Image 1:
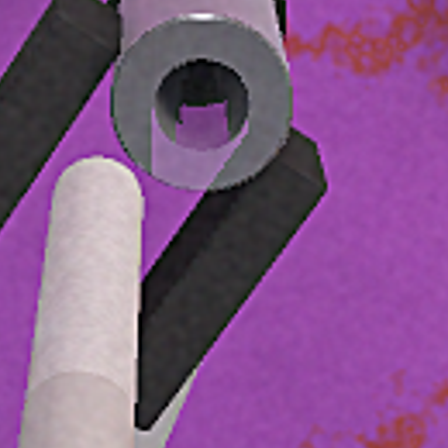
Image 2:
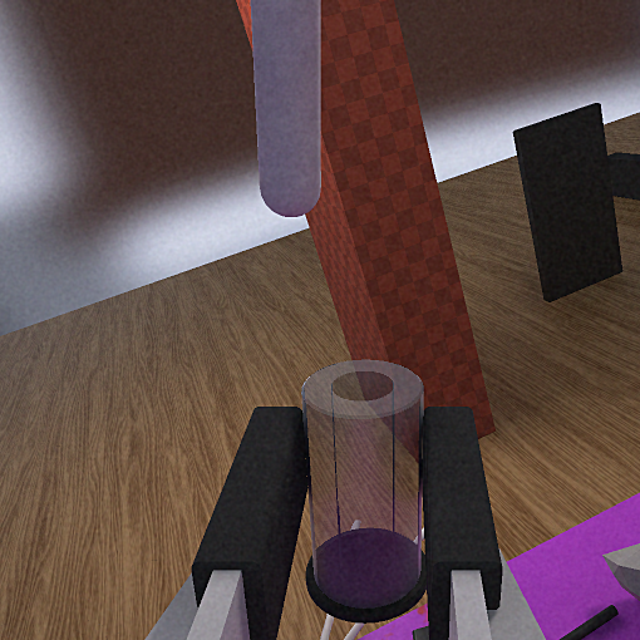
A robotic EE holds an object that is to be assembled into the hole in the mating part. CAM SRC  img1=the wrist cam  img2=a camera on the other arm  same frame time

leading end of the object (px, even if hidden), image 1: (99, 183)
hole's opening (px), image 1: (201, 105)
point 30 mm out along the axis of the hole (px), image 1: (207, 199)
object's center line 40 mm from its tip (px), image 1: (79, 417)
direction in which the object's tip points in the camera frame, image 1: [0.00, -0.50, 0.87]
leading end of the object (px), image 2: (291, 215)
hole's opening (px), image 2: (362, 385)
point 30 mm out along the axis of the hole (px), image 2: (357, 196)
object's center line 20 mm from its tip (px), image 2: (287, 56)
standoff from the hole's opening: 28.5 mm
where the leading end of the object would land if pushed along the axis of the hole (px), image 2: (303, 399)
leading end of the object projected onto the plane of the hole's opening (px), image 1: (108, 95)

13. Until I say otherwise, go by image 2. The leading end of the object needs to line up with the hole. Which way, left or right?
right

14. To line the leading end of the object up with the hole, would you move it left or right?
right

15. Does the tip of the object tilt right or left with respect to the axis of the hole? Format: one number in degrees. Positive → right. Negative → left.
-2.6

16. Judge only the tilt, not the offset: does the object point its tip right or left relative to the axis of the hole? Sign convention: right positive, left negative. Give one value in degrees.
-2.6

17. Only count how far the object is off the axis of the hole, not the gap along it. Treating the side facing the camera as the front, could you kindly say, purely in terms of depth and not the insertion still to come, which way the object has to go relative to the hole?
Toward the back

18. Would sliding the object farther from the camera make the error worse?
No

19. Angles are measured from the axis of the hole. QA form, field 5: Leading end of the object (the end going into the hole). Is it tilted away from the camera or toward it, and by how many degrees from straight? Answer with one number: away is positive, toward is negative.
5.6°
